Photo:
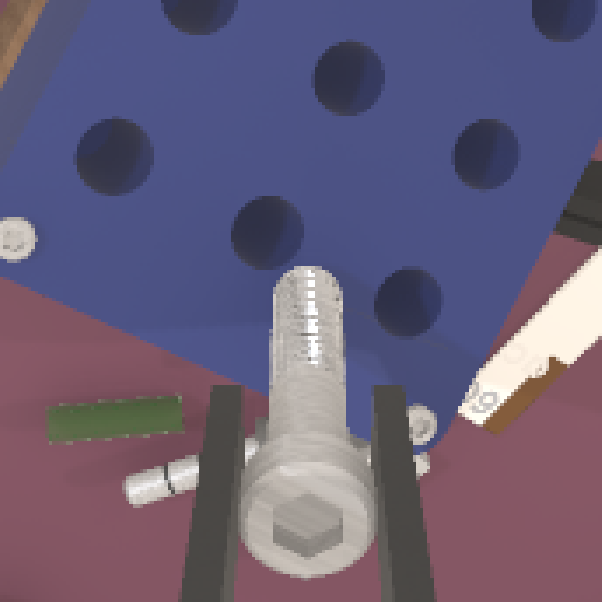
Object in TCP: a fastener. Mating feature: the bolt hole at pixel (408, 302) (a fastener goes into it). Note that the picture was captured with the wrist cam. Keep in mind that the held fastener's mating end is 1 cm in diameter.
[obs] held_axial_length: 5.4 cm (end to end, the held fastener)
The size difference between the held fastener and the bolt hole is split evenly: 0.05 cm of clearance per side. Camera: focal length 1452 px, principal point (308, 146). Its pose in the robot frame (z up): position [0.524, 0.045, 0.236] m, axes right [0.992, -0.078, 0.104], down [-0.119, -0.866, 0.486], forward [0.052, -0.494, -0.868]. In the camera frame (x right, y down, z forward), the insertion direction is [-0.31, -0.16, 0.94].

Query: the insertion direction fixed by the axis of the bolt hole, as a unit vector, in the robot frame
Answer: [-0.24, -0.30, -0.92]
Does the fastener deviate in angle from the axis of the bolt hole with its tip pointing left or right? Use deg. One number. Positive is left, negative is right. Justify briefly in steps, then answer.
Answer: Tip at (307, 294)
50 mm back along its center line: (307, 505)
If it were straight, that would be at (444, 407)
The difference has a component of 125.2 px left
At about 8.4 px/mm, that's 125.2 / 8.4 = 14.9 mm
Its tail end leans asin(14.9 / 50) = 17° that way, so its tip points right
Answer: -17
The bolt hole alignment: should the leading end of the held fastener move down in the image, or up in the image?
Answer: Down
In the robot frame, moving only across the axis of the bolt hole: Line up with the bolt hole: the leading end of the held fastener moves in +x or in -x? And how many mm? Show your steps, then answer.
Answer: Move right ≈ 16.5 mm, along [0.97, -0.18, -0.19]
Move down in the image ≈ 3.2 mm, along [-0.11, -0.94, 0.33]
x: 16.5 × 0.97 + 3.2 × -0.11 = 15.7 mm
Answer: +x, 15.7 mm
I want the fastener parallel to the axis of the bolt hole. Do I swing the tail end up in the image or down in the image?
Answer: Up
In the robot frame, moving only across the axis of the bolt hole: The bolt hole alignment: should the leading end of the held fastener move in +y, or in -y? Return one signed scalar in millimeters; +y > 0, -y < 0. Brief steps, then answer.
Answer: Move right ≈ 16.5 mm, along [0.97, -0.18, -0.19]
Move down in the image ≈ 3.2 mm, along [-0.11, -0.94, 0.33]
y: 16.5 × -0.18 + 3.2 × -0.94 = -6.0 mm
Answer: -6.0
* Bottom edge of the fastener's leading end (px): (307, 323)
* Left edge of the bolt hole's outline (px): (374, 305)
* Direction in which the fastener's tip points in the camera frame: [0.00, -0.38, 0.92]
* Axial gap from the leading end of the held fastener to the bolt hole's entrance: 2.0 mm
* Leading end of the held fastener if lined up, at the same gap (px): (413, 306)
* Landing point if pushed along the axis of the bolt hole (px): (303, 291)
